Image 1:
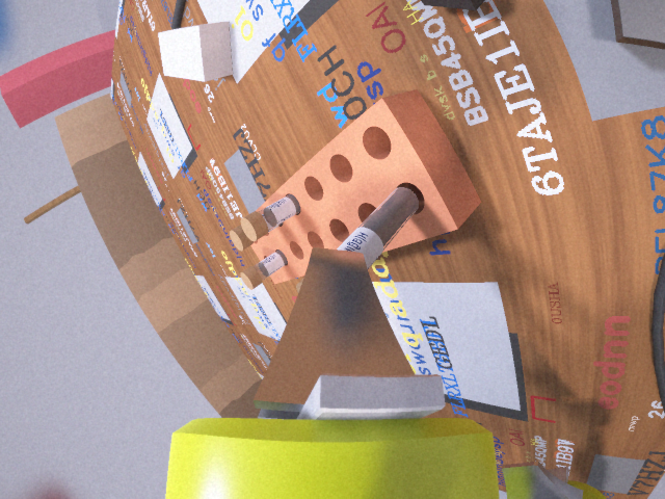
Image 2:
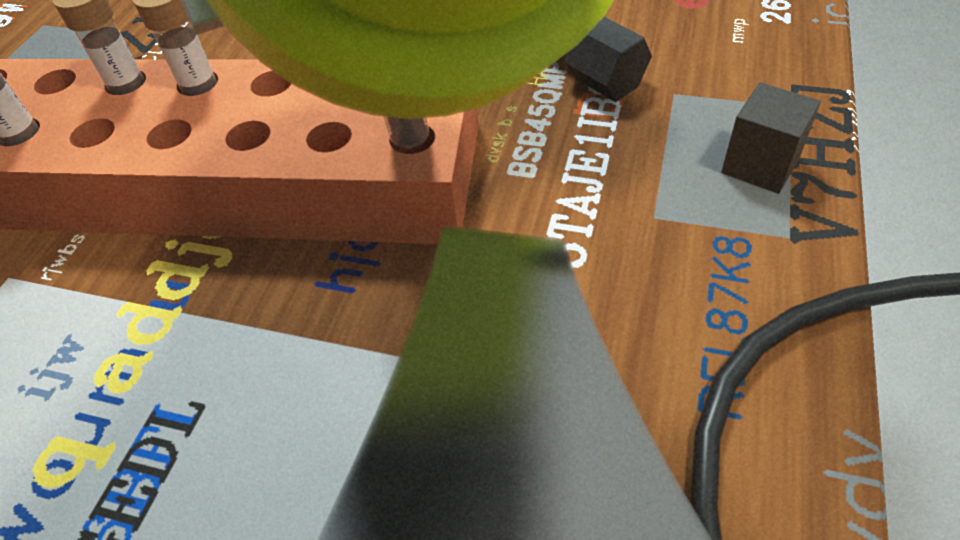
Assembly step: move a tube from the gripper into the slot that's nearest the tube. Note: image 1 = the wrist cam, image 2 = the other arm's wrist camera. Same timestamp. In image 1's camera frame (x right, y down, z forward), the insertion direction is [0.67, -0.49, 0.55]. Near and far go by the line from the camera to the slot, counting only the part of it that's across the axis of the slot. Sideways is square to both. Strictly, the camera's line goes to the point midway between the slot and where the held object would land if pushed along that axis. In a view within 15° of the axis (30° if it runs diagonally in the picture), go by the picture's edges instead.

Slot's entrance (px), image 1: [409, 198]
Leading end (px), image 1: [406, 199]
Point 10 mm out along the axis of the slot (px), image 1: [397, 207]
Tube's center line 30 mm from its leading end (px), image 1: [370, 239]
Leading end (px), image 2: [409, 134]
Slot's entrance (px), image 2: [412, 138]
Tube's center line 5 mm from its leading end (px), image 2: [407, 124]
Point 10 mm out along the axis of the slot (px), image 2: [407, 114]
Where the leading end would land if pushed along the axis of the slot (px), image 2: [410, 137]
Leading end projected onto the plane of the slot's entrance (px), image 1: [407, 198]
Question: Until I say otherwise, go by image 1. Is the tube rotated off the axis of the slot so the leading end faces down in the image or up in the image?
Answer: Up
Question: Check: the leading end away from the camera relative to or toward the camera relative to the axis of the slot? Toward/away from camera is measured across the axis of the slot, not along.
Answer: Away
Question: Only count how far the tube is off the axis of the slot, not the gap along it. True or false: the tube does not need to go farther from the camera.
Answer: True
